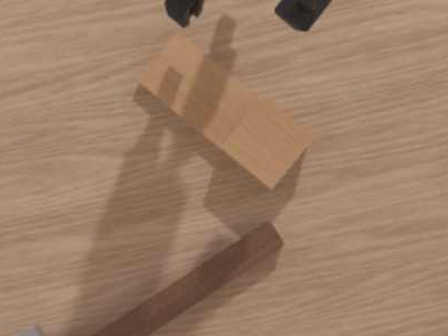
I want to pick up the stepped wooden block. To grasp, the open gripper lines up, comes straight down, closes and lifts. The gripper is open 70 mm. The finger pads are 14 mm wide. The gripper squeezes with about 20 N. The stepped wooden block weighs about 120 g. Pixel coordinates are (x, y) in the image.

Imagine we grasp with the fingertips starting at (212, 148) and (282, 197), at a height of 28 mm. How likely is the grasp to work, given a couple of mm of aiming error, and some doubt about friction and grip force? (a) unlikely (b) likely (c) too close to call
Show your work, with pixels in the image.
Way in: clear.
The fingers overlap it by 17 mm from their tips.
Width at the pads: 52 mm
Once gripped, the pads press on it head-on.
Weight: about 120 g
Center of mass: (241, 124), 38 mm horizontally from the middle of where it's gripped
The pads can hold that.
Answer: b
